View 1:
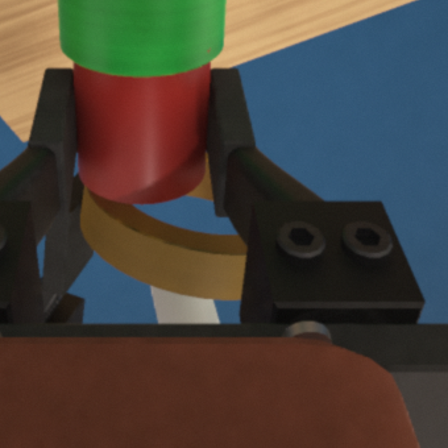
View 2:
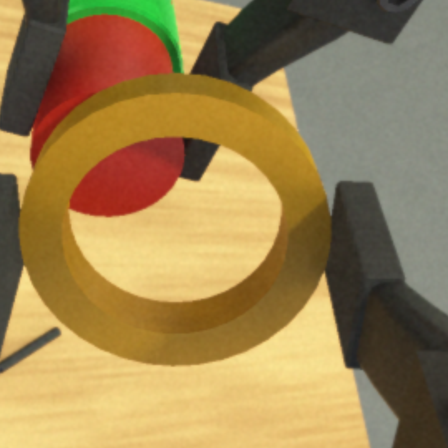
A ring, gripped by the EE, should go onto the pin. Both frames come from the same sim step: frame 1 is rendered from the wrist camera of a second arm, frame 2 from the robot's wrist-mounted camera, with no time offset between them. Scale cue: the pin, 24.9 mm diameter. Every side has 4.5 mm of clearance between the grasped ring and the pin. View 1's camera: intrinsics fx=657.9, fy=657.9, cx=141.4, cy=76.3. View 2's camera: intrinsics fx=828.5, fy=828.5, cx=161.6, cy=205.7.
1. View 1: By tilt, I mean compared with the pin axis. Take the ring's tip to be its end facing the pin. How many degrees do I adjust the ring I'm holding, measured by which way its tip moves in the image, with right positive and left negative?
-8°
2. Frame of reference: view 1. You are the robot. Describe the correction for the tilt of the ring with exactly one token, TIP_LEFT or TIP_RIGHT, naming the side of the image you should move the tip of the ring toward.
TIP_LEFT
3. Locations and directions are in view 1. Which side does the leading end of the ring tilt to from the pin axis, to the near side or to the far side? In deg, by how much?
10° to the far side
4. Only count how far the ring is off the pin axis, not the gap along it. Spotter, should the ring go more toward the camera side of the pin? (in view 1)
Yes
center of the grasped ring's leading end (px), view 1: x=199, y=191
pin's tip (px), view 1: x=141, y=166
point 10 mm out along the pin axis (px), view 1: x=141, y=208
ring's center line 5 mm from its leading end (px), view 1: x=195, y=213
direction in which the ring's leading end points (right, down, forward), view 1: [0.15, -0.95, -0.26]
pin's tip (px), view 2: x=107, y=157
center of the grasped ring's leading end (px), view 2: x=174, y=213
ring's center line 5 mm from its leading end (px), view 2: x=174, y=228
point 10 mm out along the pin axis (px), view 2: x=108, y=196
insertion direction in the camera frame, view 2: [-0.06, -0.63, 0.77]
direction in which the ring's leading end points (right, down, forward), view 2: [0.02, -0.46, 0.89]
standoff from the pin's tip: 7.4 mm
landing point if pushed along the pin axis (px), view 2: x=171, y=184
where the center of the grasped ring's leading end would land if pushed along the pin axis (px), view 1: x=201, y=160
